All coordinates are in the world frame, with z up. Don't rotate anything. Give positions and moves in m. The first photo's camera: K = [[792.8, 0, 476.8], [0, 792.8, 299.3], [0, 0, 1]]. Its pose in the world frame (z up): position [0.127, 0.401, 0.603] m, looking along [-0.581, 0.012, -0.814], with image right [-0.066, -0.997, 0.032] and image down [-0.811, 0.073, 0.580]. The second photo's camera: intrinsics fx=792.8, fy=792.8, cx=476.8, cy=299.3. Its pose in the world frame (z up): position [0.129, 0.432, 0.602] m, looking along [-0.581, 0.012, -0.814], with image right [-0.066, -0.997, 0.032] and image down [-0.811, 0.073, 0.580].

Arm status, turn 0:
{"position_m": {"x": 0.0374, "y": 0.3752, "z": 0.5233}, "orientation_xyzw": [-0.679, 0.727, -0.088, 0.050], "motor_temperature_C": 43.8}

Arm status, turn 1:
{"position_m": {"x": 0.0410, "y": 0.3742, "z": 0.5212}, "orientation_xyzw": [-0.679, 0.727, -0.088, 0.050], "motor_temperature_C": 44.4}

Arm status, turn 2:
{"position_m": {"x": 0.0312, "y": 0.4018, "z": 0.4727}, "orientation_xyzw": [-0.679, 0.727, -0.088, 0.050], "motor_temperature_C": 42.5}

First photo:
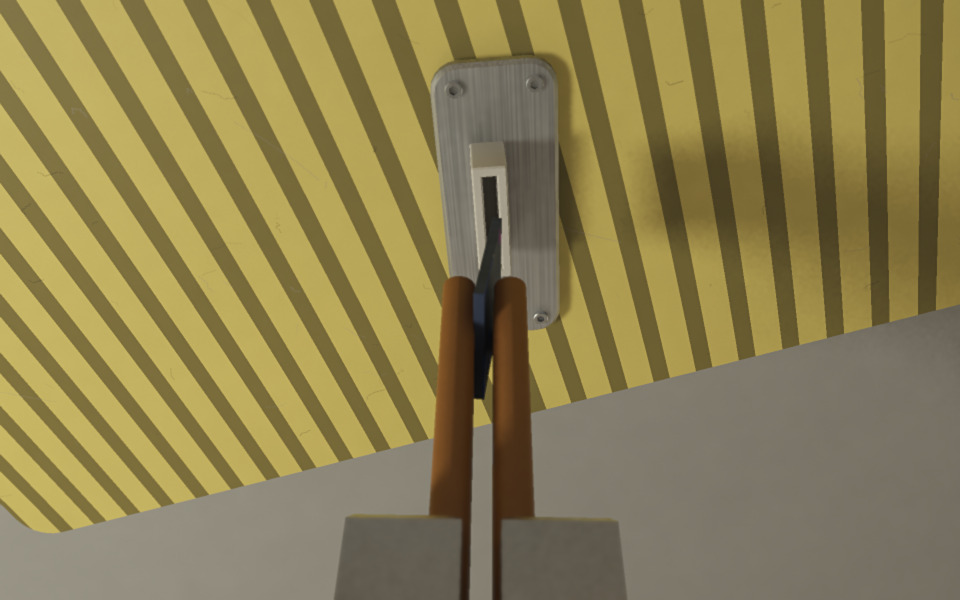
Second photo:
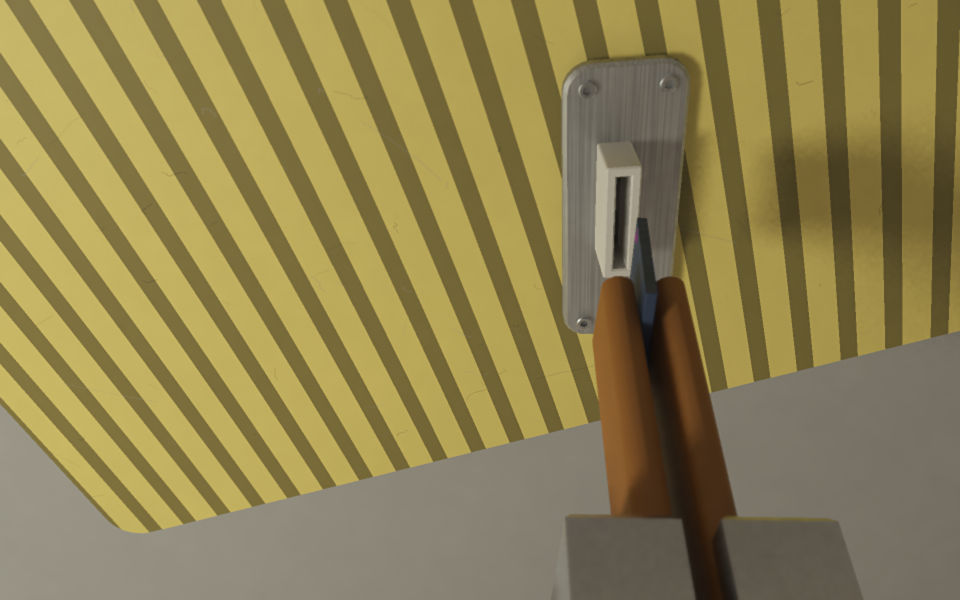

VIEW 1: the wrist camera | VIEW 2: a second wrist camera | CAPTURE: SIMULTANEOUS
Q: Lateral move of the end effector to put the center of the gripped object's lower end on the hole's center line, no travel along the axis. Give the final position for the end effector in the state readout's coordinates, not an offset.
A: {"x": 0.0318, "y": 0.4018, "z": 0.4727}
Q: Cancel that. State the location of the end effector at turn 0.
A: {"x": 0.0374, "y": 0.3752, "z": 0.5233}
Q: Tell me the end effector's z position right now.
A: 0.4727
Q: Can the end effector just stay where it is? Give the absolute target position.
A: {"x": 0.0312, "y": 0.4018, "z": 0.4727}
